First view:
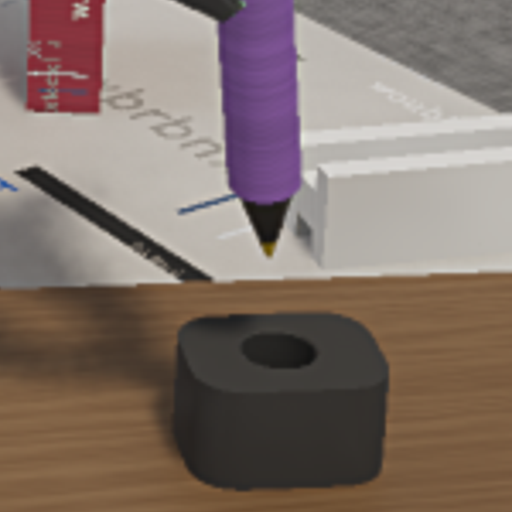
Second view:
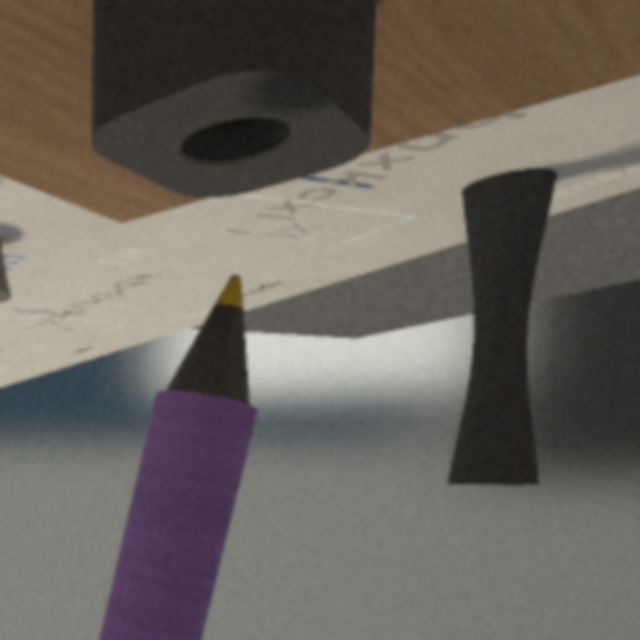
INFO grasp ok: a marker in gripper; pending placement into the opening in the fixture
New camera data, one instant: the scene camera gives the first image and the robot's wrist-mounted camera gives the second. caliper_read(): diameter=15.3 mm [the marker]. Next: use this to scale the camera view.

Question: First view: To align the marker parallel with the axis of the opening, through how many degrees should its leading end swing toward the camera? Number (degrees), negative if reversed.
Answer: 11
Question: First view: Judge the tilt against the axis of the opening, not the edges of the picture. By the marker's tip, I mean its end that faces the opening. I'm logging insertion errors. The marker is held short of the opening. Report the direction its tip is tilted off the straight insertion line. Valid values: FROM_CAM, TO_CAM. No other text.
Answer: FROM_CAM
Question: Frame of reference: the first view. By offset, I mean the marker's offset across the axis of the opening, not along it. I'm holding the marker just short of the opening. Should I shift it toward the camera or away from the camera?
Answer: I should shift it toward the camera.
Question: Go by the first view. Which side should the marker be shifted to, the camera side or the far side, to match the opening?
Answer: The camera side, 1 mm.
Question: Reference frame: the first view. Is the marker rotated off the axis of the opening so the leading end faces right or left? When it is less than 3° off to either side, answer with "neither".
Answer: Right
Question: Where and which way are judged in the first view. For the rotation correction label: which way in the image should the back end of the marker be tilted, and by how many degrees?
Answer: Right, 5°
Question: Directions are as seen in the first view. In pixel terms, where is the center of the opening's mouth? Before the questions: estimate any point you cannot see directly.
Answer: (278, 348)
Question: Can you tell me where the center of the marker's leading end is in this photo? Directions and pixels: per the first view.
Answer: (269, 255)
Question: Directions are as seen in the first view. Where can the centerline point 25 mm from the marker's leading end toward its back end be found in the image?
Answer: (263, 156)
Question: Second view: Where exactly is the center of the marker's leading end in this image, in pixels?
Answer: (236, 276)
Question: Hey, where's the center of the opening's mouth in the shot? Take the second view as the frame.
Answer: (234, 143)
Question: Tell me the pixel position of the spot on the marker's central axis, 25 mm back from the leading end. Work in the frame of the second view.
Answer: (197, 439)
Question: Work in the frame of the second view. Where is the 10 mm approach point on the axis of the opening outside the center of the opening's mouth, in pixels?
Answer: (233, 210)
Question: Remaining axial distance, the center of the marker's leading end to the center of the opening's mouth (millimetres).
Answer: 21 mm
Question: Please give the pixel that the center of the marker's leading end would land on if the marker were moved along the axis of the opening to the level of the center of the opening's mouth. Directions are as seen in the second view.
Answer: (239, 133)
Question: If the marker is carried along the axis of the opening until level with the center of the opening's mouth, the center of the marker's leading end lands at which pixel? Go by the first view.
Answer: (263, 344)
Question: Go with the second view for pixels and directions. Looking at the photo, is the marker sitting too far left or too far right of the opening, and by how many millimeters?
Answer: Too far right, 1 mm
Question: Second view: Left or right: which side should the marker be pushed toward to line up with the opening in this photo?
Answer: left
